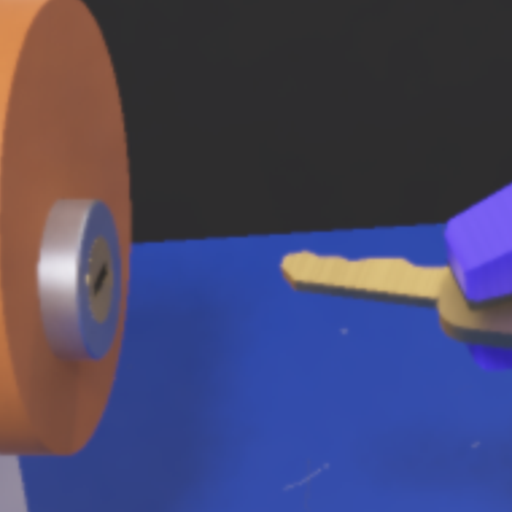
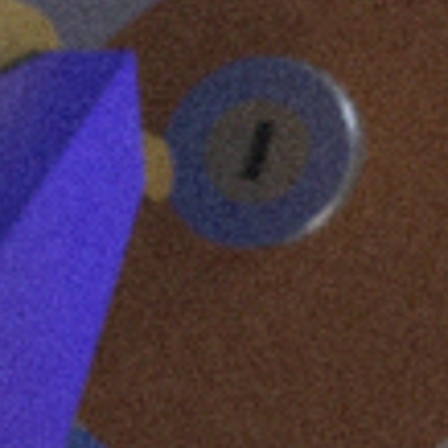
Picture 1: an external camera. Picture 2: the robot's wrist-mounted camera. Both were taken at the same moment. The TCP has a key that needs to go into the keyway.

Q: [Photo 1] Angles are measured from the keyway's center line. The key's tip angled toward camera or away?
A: away

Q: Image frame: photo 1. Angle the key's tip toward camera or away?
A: toward

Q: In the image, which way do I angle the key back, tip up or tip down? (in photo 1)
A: Tip down

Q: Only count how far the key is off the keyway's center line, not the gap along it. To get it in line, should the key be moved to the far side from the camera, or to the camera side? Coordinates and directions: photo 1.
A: To the camera side, 3.4 mm.

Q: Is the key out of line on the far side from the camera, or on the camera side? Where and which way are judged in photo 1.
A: On the far side from the camera, 3.4 mm.

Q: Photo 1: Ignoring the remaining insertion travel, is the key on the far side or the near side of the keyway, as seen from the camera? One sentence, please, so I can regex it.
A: It is on the far side.

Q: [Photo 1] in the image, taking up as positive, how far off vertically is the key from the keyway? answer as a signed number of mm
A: +2.2 mm

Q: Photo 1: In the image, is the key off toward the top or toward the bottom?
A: Top
